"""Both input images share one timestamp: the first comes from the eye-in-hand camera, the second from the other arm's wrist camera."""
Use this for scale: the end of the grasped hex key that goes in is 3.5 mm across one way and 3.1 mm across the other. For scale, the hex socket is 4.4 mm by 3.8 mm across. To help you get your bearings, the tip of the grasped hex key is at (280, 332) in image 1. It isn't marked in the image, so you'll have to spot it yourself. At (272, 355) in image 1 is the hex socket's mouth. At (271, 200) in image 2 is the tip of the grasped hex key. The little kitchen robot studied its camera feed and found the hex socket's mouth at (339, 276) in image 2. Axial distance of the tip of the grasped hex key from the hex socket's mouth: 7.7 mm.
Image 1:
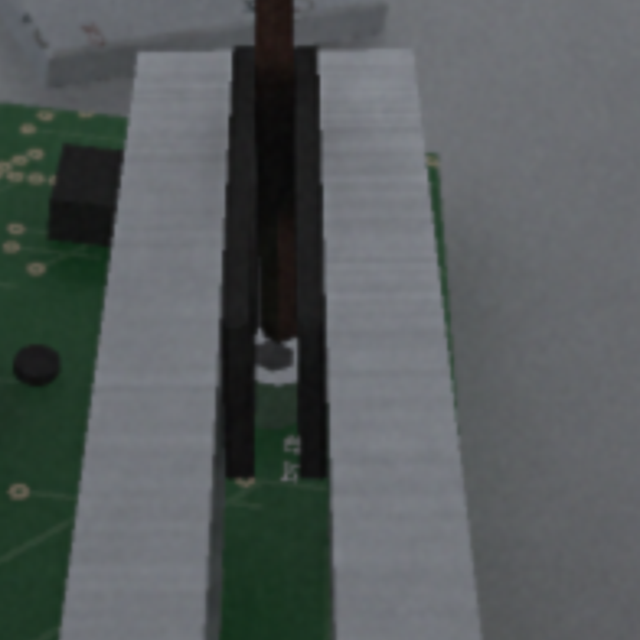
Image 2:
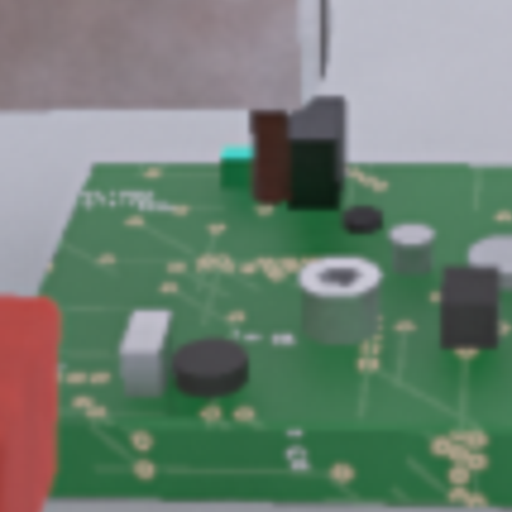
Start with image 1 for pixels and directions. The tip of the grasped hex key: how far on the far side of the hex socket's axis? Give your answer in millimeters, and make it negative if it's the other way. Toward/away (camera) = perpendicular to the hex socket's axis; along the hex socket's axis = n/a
-6
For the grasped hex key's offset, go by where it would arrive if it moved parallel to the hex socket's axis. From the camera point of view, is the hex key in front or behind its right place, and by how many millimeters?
In front, 6 mm
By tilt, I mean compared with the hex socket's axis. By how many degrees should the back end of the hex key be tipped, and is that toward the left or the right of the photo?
8°, toward the right.
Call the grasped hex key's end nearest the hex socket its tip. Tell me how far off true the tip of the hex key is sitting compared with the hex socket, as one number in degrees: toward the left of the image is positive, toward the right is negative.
-8°
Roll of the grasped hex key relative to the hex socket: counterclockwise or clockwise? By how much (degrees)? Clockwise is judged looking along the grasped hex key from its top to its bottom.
Hard to tell from this view: somewhere between 6° clockwise and 24° counterclockwise. I'd look again from closer, or from another side.
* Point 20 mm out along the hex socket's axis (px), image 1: (299, 174)
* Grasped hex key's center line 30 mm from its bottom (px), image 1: (274, 32)
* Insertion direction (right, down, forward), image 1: [-0.11, 0.89, 0.43]
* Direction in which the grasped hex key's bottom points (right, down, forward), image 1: [0.02, 0.90, 0.43]
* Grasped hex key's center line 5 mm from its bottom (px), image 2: (269, 148)
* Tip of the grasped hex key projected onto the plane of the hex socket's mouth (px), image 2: (275, 275)
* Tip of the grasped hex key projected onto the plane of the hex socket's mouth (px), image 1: (269, 401)
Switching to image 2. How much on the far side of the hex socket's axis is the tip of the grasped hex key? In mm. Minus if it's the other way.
1
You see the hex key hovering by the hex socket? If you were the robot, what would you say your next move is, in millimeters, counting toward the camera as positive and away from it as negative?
+1 mm
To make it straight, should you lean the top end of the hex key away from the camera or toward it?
toward
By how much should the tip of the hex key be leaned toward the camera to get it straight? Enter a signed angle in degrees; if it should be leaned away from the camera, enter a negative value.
-7°
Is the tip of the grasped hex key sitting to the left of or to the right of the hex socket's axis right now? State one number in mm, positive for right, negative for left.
-6
